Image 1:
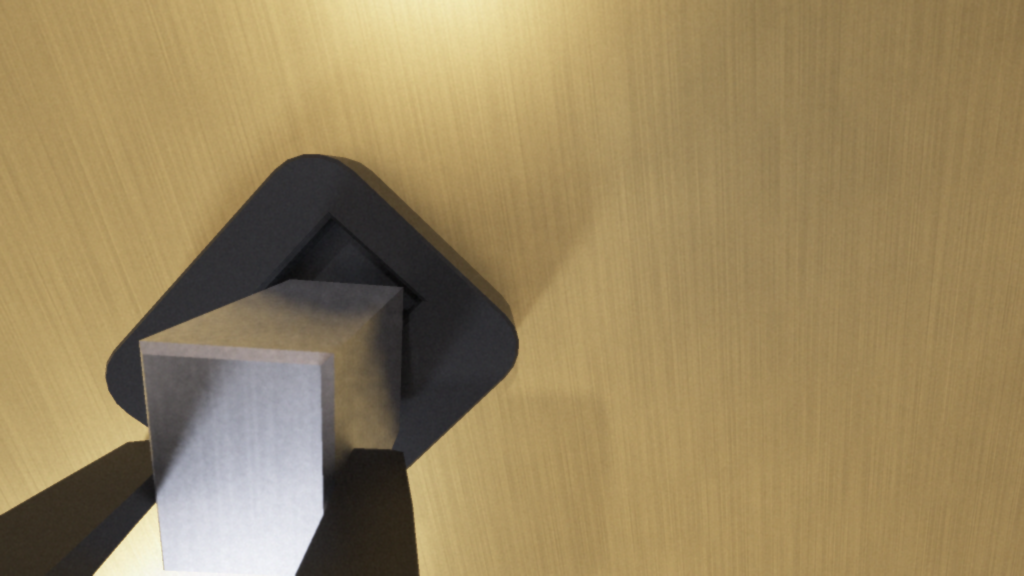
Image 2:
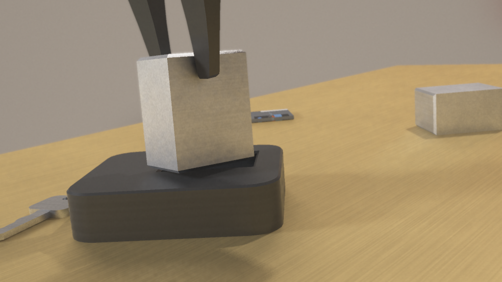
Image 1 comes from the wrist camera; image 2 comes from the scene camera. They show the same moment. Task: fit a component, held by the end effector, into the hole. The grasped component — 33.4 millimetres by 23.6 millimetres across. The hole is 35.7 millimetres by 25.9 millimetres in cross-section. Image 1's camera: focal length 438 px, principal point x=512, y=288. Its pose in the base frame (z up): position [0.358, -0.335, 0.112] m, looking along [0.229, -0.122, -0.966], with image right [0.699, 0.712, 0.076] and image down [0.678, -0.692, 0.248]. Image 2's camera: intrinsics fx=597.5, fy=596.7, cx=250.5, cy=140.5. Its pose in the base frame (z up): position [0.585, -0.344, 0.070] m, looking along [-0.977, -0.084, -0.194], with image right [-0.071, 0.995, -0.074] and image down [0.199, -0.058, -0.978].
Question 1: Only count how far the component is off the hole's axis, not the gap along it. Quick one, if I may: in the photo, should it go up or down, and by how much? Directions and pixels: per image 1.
Up, 8 mm

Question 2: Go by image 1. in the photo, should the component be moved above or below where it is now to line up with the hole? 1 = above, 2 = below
1

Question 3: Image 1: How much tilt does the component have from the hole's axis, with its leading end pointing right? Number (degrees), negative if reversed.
3

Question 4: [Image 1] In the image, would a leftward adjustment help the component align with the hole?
Yes

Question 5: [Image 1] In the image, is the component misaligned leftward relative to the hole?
No

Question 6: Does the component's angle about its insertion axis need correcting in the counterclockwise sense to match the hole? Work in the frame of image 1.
No.

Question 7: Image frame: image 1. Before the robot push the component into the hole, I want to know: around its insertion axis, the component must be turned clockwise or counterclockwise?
Clockwise

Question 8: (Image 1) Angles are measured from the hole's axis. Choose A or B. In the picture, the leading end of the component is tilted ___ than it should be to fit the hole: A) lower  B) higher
A

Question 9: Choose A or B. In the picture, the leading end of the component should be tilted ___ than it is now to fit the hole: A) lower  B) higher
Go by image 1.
B

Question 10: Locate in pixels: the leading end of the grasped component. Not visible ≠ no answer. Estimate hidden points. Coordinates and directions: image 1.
x=349, y=355

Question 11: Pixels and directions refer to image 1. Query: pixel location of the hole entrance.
x=322, y=318

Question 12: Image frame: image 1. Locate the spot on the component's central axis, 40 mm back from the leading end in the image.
x=246, y=464

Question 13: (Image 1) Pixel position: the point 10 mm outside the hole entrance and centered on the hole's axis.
x=304, y=334

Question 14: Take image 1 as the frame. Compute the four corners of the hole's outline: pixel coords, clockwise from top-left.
x=329, y=218, x=422, y=302, x=315, y=408, x=220, y=335

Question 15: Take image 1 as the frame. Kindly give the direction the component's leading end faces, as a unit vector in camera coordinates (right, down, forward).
[-0.02, -0.21, 0.98]

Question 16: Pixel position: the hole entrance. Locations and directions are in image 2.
x=210, y=160

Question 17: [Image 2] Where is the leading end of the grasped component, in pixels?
x=201, y=163

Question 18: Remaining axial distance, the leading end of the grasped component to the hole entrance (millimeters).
1 mm

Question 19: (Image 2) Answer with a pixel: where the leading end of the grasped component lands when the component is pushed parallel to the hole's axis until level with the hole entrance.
x=201, y=166

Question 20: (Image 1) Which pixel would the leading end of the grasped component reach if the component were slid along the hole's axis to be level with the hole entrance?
x=350, y=353

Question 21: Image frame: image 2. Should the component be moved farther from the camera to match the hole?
Yes

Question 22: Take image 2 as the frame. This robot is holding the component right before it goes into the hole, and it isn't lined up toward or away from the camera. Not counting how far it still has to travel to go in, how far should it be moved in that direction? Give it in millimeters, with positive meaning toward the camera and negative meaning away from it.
-9 mm
